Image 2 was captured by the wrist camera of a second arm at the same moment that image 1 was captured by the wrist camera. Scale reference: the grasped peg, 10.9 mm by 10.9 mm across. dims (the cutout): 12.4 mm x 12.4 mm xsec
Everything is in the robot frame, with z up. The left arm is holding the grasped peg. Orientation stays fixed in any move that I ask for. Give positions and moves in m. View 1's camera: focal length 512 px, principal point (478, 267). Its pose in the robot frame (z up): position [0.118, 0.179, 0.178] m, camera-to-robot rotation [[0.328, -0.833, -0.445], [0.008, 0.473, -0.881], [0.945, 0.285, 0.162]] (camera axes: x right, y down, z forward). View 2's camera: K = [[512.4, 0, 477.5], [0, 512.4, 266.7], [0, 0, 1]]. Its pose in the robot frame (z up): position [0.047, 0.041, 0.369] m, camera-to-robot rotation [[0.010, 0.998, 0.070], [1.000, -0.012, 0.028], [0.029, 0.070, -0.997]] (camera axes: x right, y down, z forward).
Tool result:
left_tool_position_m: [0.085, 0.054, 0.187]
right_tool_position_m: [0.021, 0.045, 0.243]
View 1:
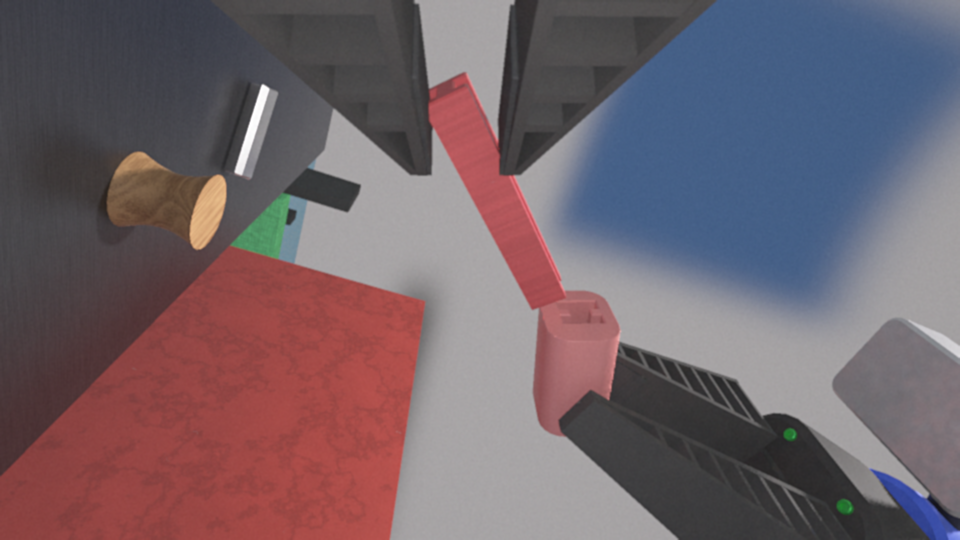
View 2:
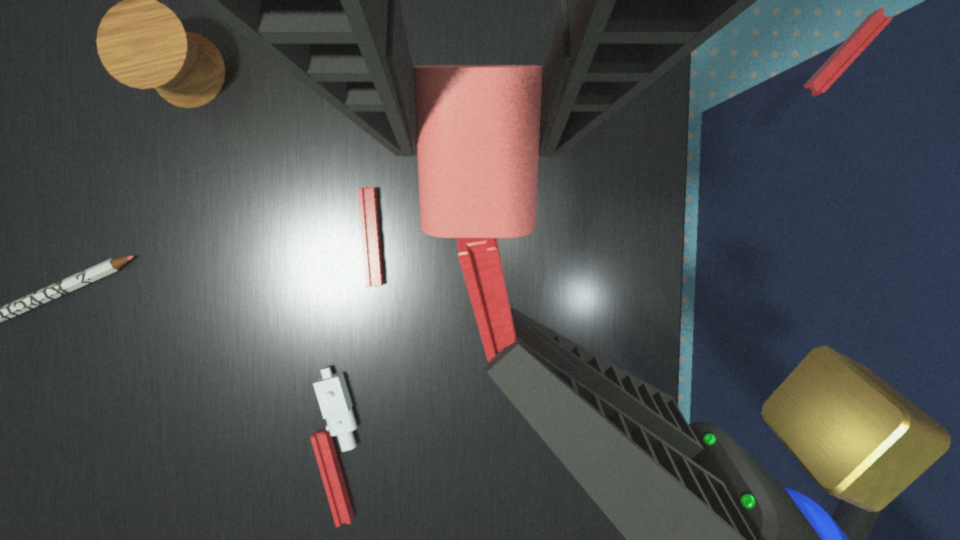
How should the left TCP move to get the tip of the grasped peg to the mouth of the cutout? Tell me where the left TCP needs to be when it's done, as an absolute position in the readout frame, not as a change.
[0.082, 0.053, 0.200]
